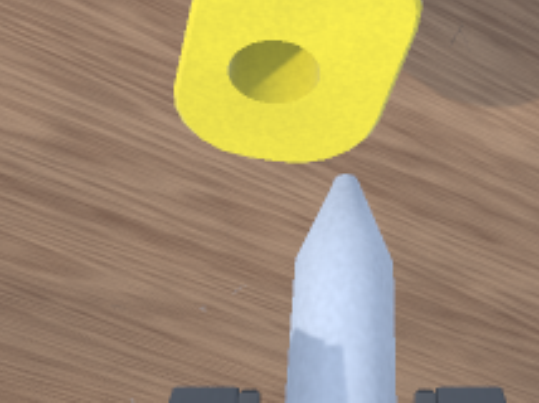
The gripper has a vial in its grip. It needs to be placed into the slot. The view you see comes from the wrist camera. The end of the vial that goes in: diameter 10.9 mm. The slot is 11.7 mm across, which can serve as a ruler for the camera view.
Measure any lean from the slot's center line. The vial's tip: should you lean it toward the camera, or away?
away
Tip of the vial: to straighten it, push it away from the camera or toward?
Away
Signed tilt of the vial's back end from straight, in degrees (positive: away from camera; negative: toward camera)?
+5°
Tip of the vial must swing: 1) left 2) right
1
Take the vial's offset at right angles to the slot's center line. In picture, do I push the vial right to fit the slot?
No
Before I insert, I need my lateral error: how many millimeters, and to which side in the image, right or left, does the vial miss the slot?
9.4 mm, right
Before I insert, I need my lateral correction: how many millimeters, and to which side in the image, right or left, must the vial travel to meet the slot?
9.4 mm, left
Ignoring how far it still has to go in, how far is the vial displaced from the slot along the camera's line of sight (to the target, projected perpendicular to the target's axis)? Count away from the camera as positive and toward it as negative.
+7.7 mm
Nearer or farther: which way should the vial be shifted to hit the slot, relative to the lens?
Nearer
